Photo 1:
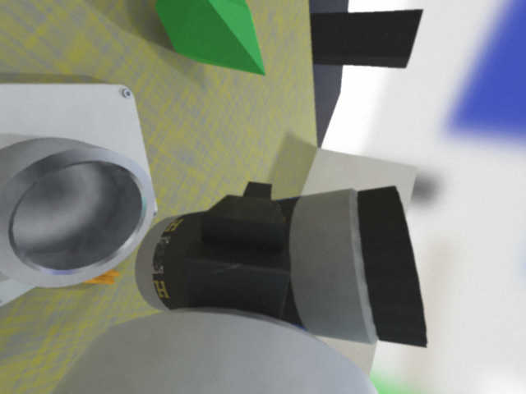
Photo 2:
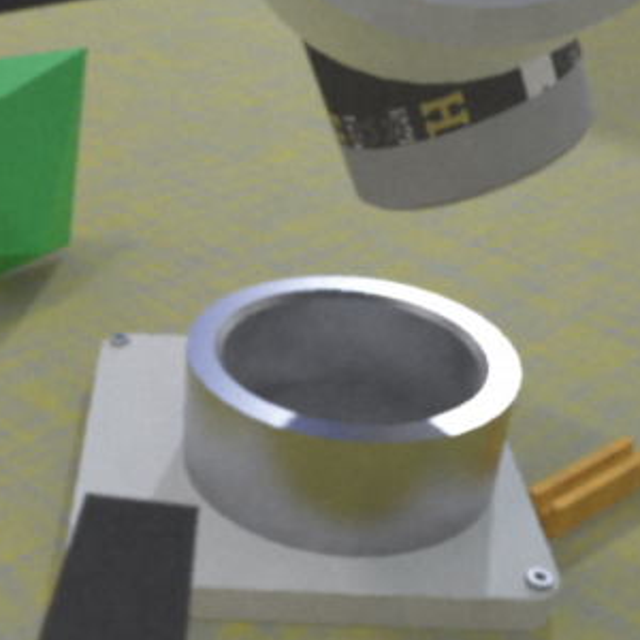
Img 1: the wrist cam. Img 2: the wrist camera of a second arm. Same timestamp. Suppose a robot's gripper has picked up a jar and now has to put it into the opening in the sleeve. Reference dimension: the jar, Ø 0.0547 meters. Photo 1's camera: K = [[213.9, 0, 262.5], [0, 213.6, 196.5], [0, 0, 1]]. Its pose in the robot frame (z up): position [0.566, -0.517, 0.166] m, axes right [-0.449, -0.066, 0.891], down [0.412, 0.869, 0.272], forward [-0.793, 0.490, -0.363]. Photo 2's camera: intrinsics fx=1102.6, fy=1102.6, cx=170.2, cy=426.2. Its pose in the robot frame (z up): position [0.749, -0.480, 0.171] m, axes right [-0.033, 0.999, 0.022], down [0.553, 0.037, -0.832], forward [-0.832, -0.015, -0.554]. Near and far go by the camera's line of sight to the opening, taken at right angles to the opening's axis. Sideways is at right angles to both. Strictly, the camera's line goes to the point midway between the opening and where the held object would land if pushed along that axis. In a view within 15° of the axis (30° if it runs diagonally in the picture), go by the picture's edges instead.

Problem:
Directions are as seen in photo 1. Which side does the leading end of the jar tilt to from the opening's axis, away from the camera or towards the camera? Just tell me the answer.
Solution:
Away
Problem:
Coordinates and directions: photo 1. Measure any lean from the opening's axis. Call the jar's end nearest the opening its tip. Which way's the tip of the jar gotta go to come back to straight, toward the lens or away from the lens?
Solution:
Toward
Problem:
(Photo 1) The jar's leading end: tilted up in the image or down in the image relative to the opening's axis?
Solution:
Down
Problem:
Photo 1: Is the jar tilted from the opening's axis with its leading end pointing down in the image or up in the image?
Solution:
Down
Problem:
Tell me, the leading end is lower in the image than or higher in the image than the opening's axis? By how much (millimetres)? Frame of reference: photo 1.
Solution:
0 mm
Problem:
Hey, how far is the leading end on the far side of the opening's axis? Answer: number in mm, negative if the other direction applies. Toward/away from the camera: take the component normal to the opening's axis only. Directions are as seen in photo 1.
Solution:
+30
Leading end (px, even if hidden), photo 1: (178, 260)
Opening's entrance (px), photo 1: (94, 218)
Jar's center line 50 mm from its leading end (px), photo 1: (246, 259)
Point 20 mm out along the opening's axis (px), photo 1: (117, 229)
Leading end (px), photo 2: (473, 158)
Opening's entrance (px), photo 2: (350, 349)
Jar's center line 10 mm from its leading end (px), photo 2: (461, 117)
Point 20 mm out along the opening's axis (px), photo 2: (360, 273)
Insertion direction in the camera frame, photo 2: [-0.02, 0.83, 0.55]
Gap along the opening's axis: 43 mm
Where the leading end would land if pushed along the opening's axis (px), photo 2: (443, 322)
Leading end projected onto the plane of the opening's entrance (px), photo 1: (131, 236)
